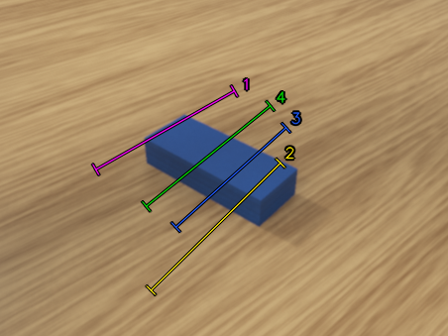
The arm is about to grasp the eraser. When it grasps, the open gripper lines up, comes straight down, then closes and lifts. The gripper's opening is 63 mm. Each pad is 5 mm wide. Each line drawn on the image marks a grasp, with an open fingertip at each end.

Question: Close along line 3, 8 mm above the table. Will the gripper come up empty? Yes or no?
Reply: No
